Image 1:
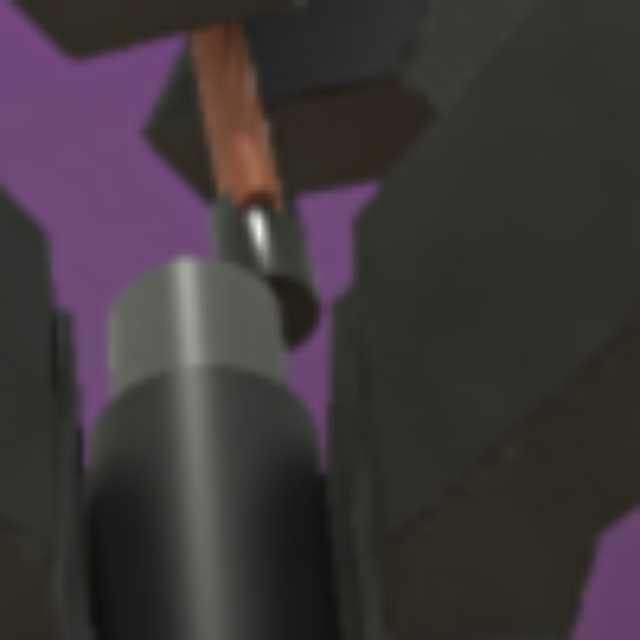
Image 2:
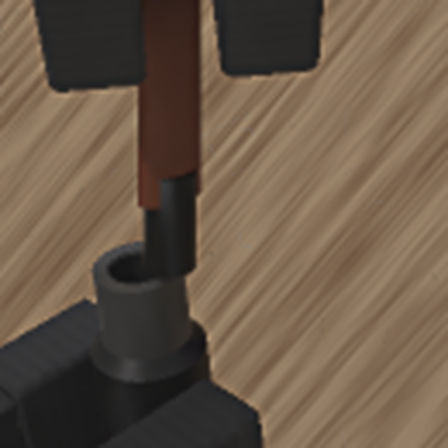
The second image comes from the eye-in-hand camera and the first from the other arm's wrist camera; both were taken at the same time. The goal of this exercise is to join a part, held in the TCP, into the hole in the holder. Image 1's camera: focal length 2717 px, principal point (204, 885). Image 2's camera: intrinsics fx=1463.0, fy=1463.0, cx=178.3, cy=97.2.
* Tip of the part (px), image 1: (274, 315)
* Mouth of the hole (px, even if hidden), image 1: (195, 325)
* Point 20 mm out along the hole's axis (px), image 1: (179, 96)
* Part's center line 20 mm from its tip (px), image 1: (237, 140)
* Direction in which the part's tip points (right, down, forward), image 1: [0.09, 0.69, -0.72]
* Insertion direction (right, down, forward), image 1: [0.05, 0.80, -0.59]
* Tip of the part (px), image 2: (170, 266)
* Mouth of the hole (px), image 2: (137, 266)
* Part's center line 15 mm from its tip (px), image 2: (169, 125)
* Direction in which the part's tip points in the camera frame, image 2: [0.00, 0.95, 0.31]
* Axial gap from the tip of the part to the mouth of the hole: 1.5 mm
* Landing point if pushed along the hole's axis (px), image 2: (171, 279)
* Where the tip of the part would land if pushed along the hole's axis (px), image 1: (276, 334)
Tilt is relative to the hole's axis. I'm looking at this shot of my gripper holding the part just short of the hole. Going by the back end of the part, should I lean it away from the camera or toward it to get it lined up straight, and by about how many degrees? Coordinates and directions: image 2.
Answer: Toward the camera, 8°
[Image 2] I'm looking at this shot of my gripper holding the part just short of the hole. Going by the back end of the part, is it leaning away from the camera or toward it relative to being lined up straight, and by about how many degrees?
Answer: Away from the camera, 8°
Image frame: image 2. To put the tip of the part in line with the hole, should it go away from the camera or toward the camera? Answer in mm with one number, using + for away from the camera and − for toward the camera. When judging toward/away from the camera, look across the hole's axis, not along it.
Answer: 3.2
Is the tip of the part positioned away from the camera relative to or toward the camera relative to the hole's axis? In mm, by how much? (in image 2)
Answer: 3.2 mm toward
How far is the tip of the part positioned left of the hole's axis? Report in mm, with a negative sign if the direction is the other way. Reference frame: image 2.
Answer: -3.3
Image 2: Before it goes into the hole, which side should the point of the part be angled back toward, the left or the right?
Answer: It should be angled back toward the right.
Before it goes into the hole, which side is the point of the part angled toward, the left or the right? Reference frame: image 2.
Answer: It's angled toward the left.
